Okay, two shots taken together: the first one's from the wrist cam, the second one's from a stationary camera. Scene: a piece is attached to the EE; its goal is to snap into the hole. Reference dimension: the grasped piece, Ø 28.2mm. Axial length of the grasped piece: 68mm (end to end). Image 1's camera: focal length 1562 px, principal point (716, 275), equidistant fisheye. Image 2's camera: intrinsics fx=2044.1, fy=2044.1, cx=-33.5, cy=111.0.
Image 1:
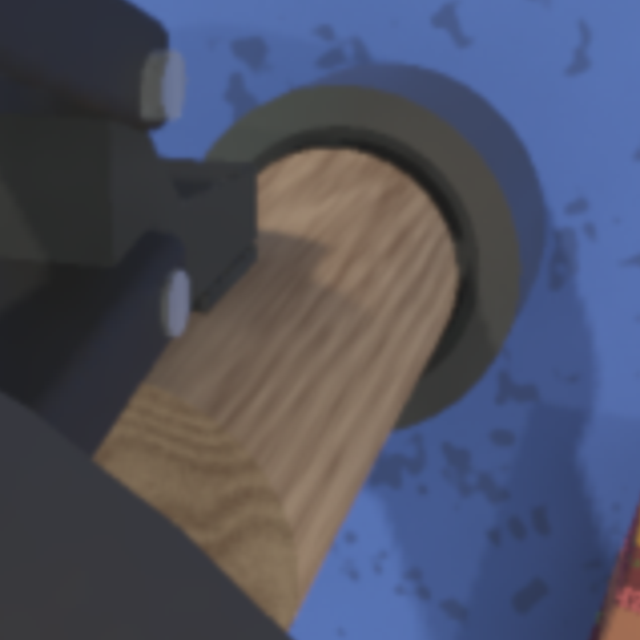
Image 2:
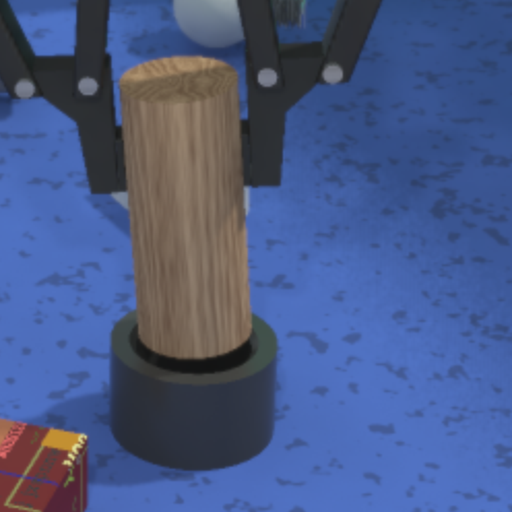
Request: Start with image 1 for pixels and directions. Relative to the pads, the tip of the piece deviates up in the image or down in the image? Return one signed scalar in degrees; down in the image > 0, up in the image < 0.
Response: 0
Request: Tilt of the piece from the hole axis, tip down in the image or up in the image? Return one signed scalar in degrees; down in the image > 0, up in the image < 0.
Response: -5
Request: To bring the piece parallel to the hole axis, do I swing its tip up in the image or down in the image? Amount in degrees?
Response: down, 5 degrees
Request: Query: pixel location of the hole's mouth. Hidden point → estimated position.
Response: (343, 264)
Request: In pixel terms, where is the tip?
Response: (336, 269)
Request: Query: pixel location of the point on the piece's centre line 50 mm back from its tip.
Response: (196, 449)
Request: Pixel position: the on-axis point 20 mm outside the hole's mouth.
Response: (297, 308)
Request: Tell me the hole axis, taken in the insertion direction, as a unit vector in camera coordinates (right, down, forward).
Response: [0.01, -0.23, 0.97]
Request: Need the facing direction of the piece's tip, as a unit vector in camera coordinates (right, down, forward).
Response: [0.02, -0.31, 0.95]
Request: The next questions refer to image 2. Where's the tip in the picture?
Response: (194, 329)
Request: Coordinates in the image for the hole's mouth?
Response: (193, 340)
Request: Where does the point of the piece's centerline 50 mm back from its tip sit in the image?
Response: (182, 149)
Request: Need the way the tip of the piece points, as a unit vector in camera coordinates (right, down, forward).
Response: [0.10, 0.91, 0.40]
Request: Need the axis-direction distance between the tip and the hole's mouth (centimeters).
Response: 0.31 cm
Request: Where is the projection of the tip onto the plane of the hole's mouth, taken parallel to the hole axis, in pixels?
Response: (194, 340)
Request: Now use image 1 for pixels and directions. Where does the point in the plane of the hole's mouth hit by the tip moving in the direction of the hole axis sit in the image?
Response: (343, 263)
